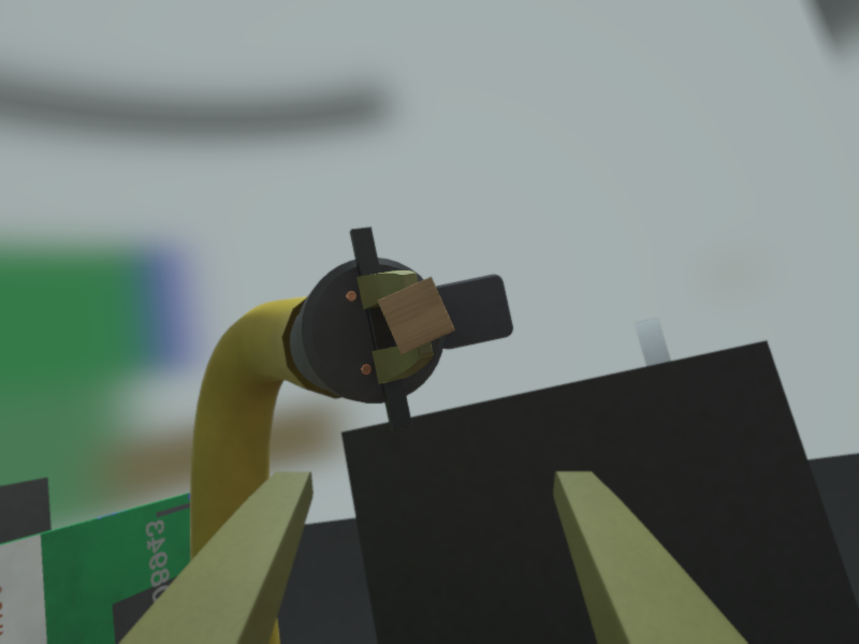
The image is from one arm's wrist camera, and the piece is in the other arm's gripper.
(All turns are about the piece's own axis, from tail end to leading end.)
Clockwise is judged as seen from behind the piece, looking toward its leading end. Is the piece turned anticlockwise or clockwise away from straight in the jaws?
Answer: Clockwise
